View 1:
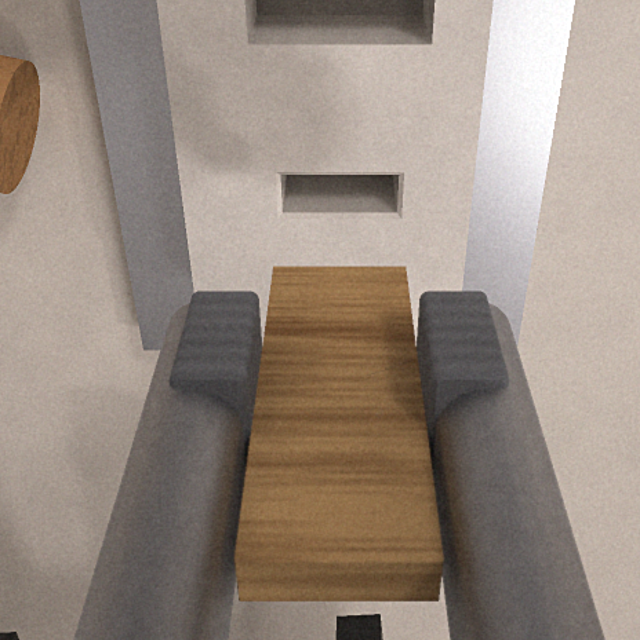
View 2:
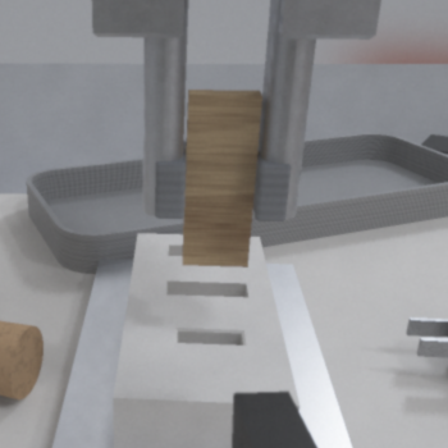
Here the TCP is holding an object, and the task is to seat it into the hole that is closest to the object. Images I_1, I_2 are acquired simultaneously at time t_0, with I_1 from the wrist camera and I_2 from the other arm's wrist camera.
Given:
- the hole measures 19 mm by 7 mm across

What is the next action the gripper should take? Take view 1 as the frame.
Move the object 0.5 mm closer to the camera. Then guide it straight in.
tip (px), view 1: (339, 283)
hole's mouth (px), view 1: (339, 196)
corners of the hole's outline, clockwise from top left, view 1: (280, 176), (399, 176), (397, 214), (282, 214)
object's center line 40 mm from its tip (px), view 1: (339, 523)
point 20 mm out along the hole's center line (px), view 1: (339, 262)
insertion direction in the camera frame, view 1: [0.00, -0.56, 0.83]
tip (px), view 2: (214, 261)
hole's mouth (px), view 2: (210, 336)
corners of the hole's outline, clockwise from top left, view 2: (177, 329), (241, 331), (243, 344), (177, 341)
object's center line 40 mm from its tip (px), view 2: (223, 117)
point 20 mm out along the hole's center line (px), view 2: (213, 275)
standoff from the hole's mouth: 24.5 mm
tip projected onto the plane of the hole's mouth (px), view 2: (209, 337)
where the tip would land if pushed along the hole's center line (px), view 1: (339, 199)
